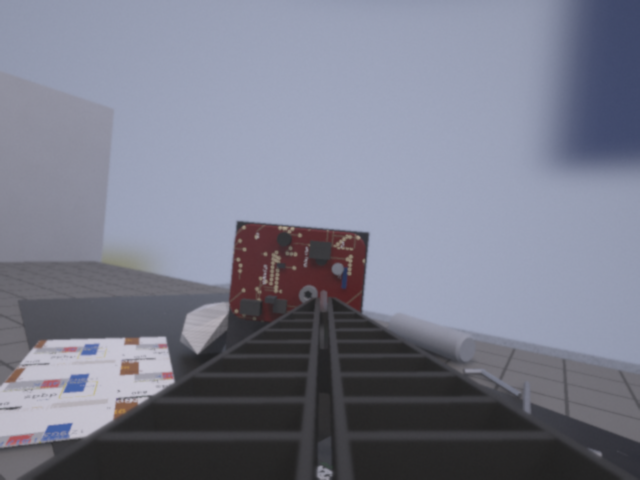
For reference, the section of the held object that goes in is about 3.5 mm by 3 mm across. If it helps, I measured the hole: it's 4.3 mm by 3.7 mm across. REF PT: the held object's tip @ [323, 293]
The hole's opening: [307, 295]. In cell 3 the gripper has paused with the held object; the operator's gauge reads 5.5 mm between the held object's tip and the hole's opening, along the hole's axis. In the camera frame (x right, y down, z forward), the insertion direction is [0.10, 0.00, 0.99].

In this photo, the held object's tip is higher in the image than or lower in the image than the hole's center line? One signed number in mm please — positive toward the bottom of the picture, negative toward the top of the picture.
-1.9

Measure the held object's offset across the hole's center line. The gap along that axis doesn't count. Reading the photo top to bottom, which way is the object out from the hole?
Toward the top

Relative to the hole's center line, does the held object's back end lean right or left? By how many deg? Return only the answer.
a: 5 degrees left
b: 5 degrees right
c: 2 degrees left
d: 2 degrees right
b
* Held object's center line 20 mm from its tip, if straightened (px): [319, 300]
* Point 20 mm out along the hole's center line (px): [301, 302]

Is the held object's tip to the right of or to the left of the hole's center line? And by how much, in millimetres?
8.5 mm right

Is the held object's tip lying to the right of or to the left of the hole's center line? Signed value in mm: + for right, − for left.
+8.5
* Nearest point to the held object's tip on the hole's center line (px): [306, 297]
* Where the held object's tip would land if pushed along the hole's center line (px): [324, 292]

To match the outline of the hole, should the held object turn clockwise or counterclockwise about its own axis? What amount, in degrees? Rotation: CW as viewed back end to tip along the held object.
Unclear from this view: probably between 35 degrees clockwise and 1 degree clockwise. I'd look again from closer, or from another side.

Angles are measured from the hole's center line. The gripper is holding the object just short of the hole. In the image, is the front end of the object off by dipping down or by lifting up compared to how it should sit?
up

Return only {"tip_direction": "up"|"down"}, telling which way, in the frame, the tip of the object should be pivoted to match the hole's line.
{"tip_direction": "down"}
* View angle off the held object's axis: 13 degrees
